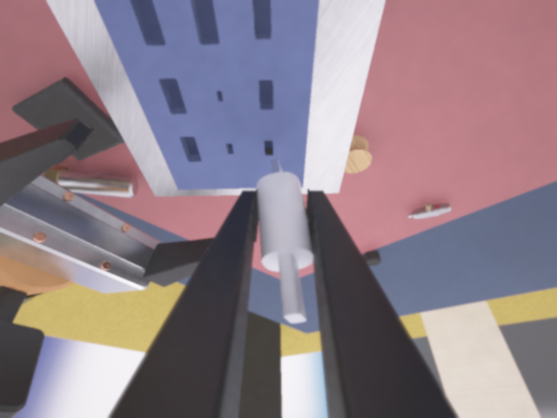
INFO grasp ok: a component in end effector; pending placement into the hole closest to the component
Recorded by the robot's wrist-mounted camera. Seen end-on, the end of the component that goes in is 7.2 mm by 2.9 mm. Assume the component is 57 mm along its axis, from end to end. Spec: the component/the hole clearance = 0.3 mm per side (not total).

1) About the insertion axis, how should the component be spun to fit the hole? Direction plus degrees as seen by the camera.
CW 14.6°
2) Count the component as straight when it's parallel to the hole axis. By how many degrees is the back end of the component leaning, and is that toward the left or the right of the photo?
4.6°, toward the right.
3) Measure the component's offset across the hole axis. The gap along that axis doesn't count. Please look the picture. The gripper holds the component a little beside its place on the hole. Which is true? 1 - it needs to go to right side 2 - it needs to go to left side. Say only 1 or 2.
2
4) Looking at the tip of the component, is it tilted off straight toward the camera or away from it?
Toward
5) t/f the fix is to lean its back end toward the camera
true
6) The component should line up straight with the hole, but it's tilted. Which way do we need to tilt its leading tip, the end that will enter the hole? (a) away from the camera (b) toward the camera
a
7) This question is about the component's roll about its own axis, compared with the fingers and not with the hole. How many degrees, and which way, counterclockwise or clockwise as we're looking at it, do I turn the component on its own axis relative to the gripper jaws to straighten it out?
14.4 degrees clockwise
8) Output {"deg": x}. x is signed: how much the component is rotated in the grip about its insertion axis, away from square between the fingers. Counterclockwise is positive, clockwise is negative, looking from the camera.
{"deg": 14.4}
